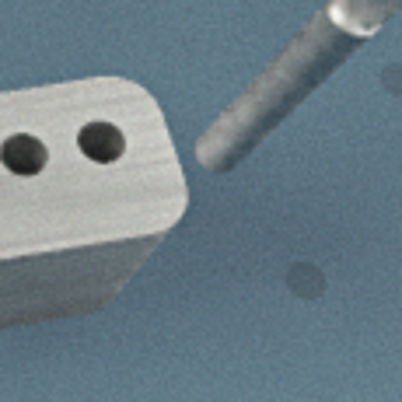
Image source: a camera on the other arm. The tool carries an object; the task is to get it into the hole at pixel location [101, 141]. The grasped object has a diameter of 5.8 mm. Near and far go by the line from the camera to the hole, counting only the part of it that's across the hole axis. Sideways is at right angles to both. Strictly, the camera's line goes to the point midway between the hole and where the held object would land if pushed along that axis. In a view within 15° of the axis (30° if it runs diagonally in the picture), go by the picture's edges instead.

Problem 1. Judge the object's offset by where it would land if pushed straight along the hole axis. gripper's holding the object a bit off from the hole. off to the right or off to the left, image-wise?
to the right
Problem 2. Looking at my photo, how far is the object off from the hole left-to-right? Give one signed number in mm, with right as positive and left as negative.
+12.6 mm
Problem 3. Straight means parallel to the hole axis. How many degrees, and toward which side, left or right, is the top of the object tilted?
3 degrees, right
